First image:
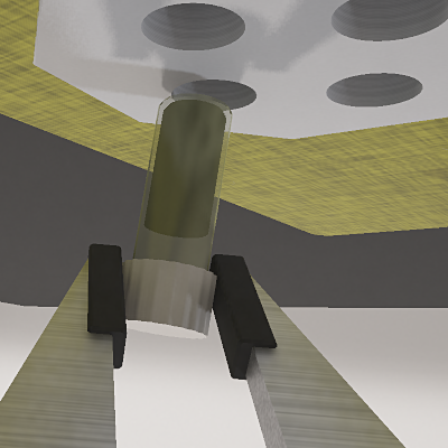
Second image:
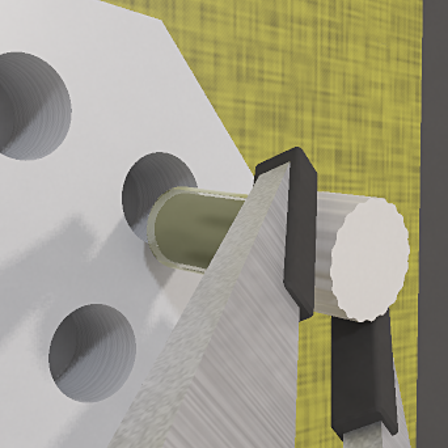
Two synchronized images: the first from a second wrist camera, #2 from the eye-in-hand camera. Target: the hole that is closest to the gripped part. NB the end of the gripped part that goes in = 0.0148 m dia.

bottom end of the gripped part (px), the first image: [195, 107]
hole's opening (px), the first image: [213, 96]
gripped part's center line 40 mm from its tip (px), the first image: [163, 303]
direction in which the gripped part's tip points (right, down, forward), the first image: [0.17, -0.98, 0.11]
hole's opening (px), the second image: [161, 199]
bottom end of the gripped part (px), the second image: [177, 227]
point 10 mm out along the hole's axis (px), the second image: [196, 199]
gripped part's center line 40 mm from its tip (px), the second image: [345, 255]
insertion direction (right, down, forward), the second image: [-0.73, -0.05, 0.68]
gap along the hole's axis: 4 mm
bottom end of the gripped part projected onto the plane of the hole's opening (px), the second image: [163, 226]
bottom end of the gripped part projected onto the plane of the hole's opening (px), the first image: [197, 88]
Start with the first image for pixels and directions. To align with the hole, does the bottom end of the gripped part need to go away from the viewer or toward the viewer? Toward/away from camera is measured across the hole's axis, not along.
away
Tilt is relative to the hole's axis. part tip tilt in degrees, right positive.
5
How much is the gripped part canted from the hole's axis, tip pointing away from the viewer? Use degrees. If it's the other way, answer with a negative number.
3
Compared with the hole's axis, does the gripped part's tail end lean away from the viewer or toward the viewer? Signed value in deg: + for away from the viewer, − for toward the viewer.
-3
